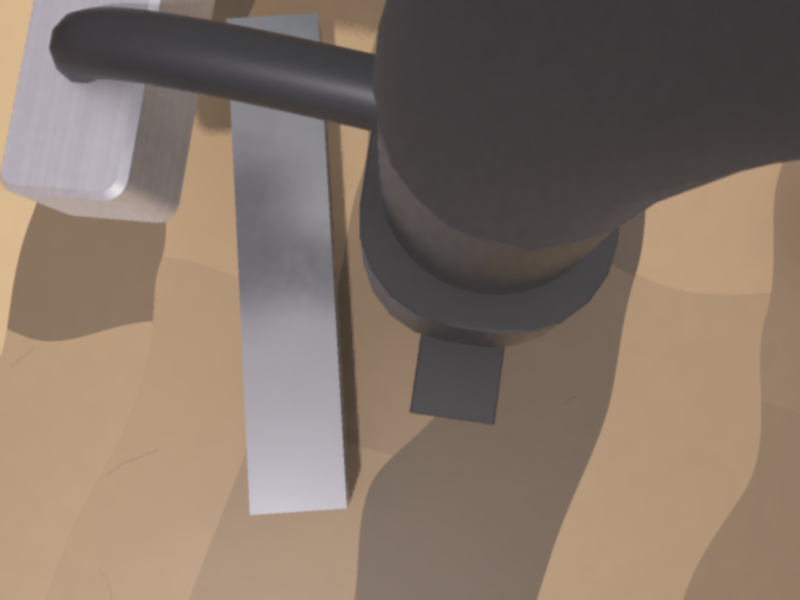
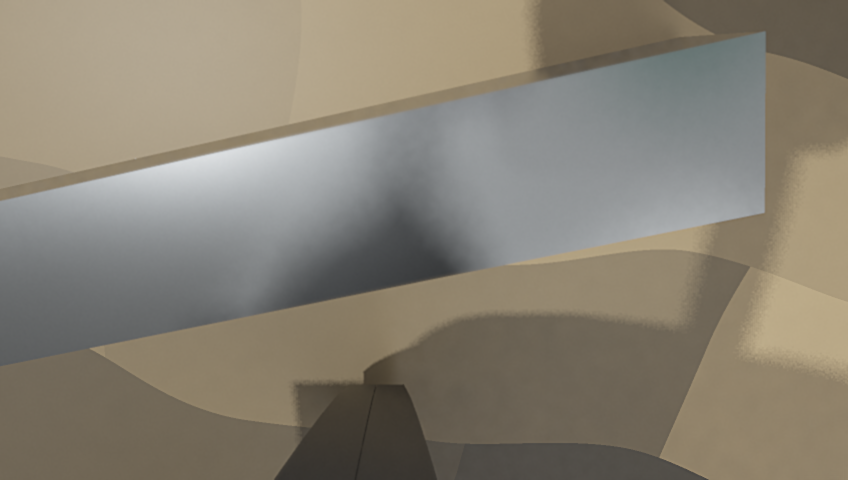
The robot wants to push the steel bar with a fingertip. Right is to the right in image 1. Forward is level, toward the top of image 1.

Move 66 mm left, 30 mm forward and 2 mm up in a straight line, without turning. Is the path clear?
No.
